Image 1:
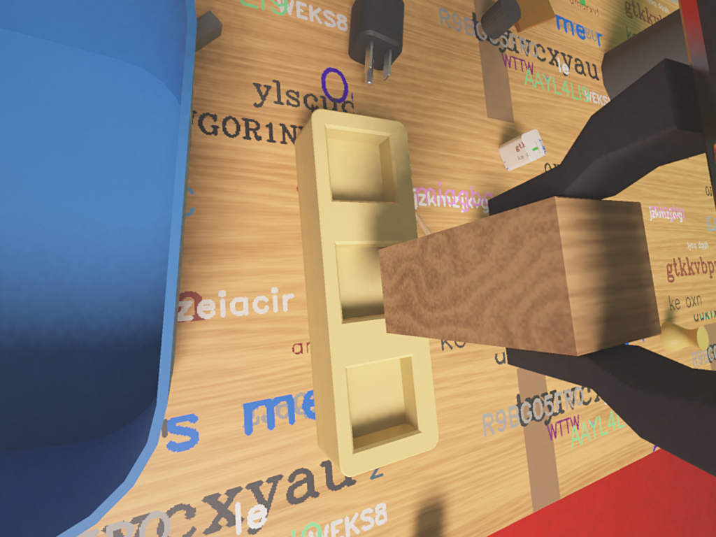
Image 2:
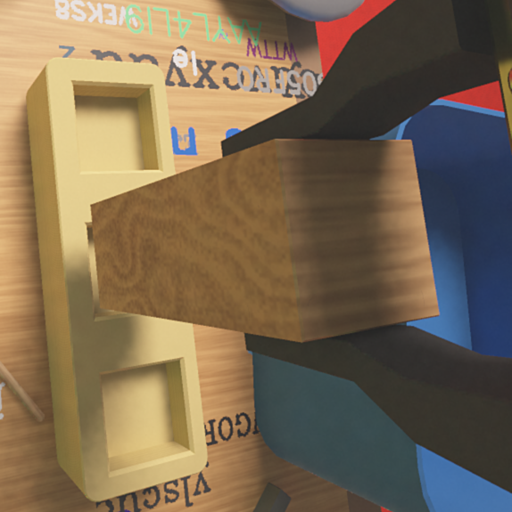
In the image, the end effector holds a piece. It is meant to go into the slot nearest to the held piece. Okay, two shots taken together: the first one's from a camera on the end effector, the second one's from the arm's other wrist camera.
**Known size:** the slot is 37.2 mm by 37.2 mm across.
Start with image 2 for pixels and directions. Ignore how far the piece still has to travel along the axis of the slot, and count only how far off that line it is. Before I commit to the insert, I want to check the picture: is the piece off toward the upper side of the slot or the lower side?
It's off toward the upper side in the picture.
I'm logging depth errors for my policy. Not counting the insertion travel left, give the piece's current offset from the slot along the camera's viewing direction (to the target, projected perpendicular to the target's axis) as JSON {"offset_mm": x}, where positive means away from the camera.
{"offset_mm": -9.1}
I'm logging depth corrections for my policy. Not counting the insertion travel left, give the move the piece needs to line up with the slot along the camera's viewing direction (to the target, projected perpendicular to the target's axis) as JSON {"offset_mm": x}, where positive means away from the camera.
{"offset_mm": 9.1}
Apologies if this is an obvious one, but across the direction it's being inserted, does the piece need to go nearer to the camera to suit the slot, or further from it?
further
